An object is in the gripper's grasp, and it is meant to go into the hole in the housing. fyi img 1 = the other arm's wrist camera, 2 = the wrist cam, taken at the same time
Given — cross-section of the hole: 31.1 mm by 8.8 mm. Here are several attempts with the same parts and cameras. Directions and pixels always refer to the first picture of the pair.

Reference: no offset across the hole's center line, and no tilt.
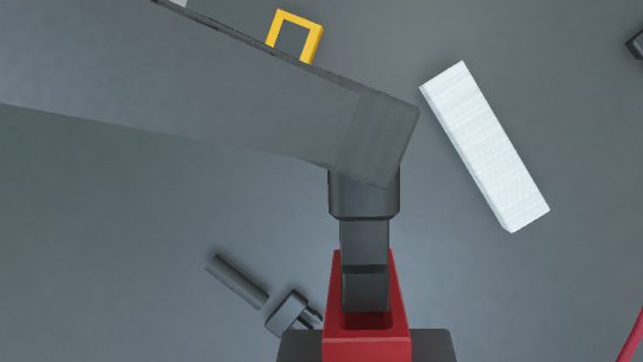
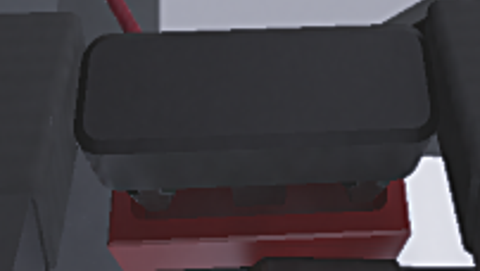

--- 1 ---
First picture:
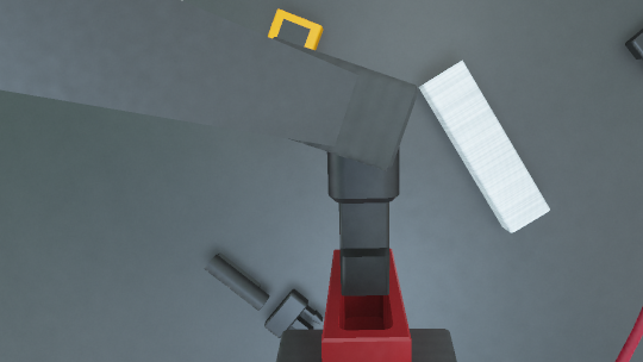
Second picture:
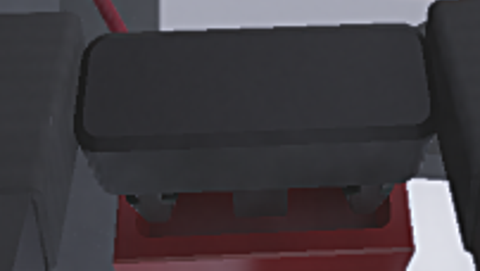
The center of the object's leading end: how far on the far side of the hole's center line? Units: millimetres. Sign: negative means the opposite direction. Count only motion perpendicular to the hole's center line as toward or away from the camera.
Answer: 0

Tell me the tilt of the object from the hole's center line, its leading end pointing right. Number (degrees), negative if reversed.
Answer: 0

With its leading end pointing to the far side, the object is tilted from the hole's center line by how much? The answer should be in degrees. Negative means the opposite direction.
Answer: 0

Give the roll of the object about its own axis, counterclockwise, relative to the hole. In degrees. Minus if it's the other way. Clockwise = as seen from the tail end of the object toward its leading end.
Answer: 0

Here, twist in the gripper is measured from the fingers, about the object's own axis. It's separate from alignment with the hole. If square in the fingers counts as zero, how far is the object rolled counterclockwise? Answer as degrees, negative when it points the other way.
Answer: 0

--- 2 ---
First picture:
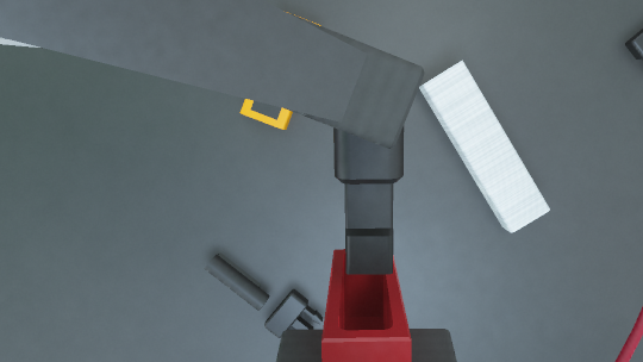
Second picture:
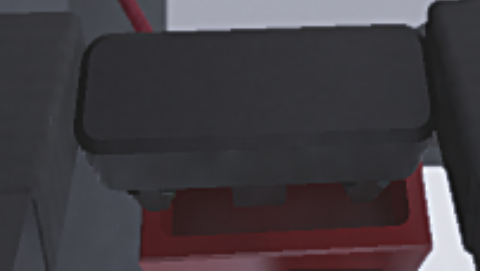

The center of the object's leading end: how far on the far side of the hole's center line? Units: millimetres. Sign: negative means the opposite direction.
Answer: 3

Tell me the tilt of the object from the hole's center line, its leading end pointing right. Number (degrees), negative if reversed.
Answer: 0

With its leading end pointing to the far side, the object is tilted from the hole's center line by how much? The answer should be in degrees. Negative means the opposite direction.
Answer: 1

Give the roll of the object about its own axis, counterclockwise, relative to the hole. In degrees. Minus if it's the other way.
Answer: 0

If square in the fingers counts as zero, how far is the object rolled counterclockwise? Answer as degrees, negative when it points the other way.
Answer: 0
